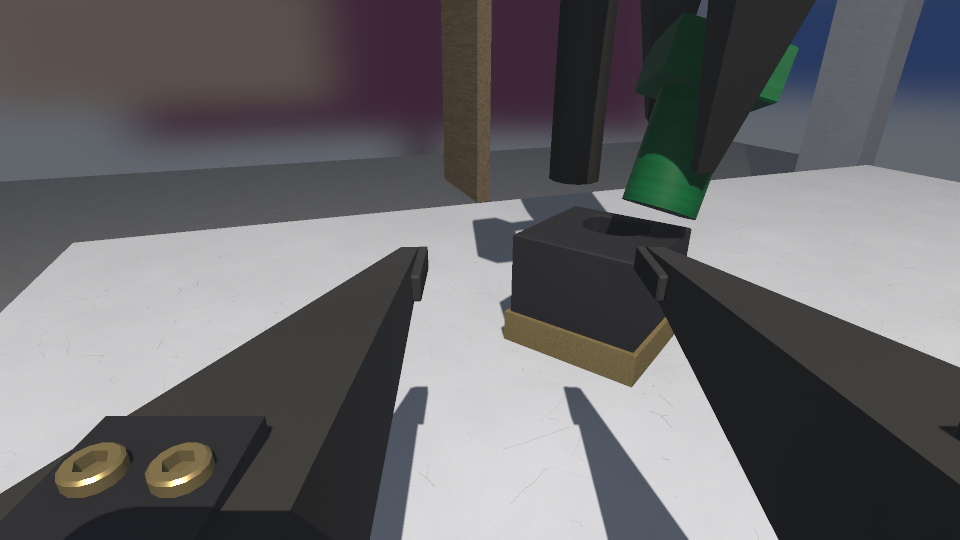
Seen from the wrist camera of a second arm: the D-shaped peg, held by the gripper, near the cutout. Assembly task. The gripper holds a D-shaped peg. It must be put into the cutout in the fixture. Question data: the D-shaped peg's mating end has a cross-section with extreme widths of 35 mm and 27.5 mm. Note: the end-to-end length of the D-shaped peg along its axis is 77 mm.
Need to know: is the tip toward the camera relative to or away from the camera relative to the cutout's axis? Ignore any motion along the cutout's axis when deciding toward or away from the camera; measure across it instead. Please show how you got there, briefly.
Tip at (658, 209), cutout at (617, 224)
Gap along the axis ≈ 12.9 mm
Pushed straight in, it lands at (654, 234)
Its miss has a component of 6.9 px toward the camera
Scale that way ≈ 0.61 px/mm
Offset = 6.9 / 0.61 = 11.3 mm
Final answer: Toward

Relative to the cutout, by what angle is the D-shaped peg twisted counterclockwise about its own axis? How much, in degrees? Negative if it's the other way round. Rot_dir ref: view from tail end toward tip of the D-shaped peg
32

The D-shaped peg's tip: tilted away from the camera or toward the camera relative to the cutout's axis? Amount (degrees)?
Toward, 18 deg

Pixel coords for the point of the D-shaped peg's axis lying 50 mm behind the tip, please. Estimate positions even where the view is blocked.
(695, 104)

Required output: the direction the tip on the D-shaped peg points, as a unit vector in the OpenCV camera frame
[-0.29, 0.94, 0.15]

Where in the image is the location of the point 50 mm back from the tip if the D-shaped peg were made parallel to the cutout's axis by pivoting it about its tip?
(674, 98)
